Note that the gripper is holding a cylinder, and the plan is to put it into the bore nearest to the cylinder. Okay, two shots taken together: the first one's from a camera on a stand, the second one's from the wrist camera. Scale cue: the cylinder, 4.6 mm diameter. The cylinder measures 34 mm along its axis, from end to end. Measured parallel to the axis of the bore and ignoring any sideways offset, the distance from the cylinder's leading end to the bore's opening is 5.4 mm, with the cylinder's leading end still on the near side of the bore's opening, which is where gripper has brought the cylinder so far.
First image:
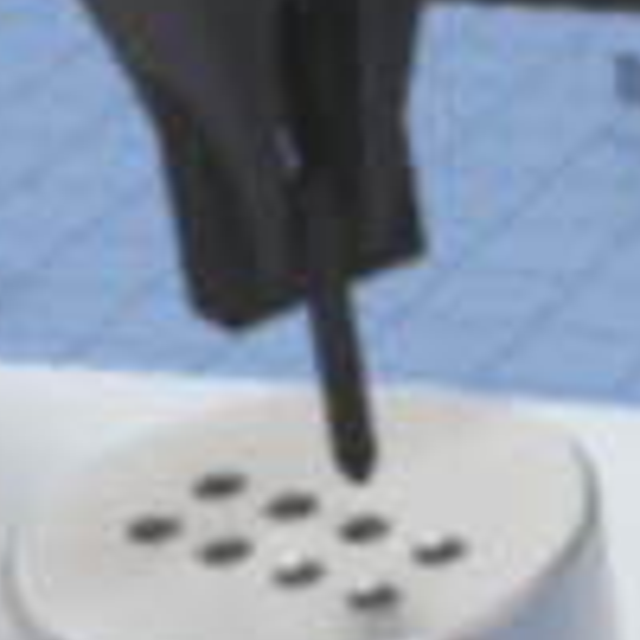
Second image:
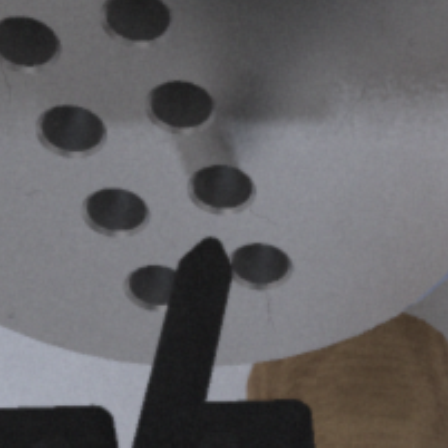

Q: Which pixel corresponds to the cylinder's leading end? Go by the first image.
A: (360, 483)

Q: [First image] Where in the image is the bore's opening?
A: (364, 528)

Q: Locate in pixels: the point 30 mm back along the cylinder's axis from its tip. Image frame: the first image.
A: (313, 212)

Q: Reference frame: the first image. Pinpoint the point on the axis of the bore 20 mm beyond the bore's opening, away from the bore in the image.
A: (332, 348)

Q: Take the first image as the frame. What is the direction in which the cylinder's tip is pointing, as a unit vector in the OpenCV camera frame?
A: [0.18, 0.87, 0.46]

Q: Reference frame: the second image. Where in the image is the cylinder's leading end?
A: (211, 244)

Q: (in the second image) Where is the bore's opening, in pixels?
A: (221, 190)

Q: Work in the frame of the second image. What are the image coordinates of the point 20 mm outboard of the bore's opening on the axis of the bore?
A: (178, 380)

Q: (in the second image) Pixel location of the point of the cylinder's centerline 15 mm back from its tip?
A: (176, 396)

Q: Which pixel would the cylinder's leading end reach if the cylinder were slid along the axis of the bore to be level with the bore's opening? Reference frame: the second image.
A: (221, 197)

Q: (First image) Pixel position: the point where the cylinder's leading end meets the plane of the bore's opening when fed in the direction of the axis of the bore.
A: (368, 531)

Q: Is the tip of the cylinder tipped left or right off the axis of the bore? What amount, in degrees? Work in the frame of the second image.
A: 0°

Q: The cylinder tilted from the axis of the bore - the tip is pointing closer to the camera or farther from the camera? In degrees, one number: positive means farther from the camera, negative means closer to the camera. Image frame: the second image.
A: -2

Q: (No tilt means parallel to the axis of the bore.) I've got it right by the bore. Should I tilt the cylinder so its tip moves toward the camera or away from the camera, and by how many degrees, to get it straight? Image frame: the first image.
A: Tip toward the camera, 2°
